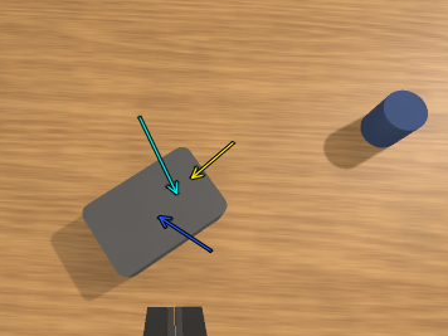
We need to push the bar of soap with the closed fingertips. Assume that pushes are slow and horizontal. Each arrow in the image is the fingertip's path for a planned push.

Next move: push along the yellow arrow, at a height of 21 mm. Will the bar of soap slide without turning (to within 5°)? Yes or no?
Yes
